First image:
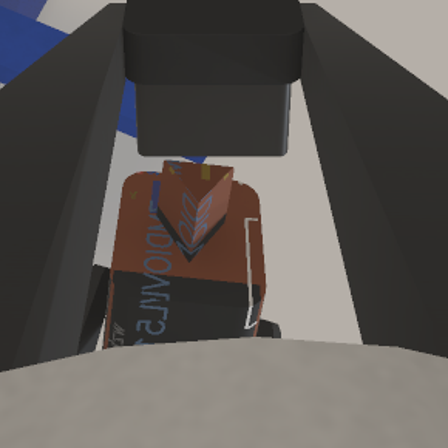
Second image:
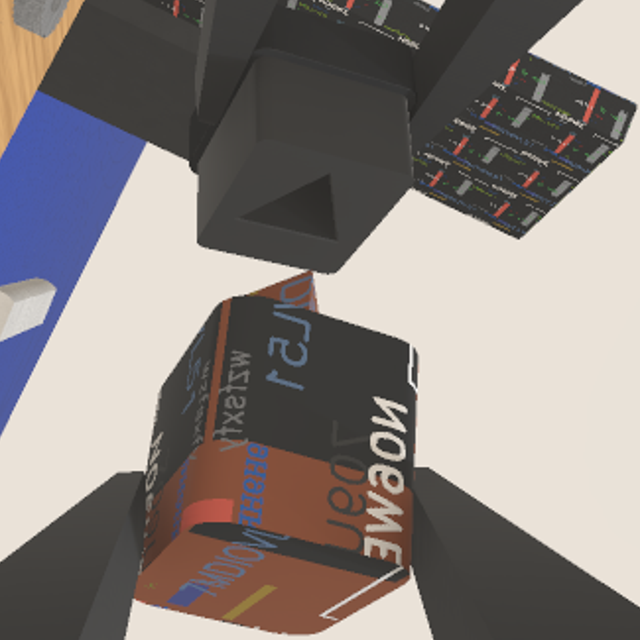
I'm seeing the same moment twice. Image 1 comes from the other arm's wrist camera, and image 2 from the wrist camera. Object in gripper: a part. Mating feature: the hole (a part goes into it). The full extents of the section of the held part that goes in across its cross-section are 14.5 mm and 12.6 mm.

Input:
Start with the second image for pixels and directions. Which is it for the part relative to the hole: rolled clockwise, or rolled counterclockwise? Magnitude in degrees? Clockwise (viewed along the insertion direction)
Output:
counterclockwise, 0.7 degrees
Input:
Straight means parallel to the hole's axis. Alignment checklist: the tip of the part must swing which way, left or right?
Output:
left
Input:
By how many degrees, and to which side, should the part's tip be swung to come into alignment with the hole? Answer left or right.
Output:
6.3 degrees, left
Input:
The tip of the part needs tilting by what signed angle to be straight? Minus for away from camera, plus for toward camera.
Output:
+3.7°
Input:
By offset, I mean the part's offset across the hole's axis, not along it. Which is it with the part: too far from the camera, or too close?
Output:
Too close to the camera, 1.0 mm.
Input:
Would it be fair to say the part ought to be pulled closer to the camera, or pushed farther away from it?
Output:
pushed
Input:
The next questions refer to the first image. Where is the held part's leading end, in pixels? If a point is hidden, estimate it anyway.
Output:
(199, 175)
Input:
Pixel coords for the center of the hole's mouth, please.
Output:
(211, 107)
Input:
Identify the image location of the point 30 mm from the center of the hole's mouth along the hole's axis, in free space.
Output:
(210, 228)
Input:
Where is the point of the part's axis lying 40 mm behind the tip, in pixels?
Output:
(176, 320)
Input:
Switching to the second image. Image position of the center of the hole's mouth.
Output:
(301, 213)
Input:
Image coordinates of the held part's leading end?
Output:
(290, 296)
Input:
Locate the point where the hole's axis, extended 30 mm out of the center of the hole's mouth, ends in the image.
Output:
(307, 377)
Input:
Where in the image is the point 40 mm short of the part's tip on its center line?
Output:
(265, 535)
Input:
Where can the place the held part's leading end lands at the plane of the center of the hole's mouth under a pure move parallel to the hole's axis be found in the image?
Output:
(287, 209)
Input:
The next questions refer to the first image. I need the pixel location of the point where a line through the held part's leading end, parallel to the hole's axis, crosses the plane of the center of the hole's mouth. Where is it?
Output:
(199, 107)
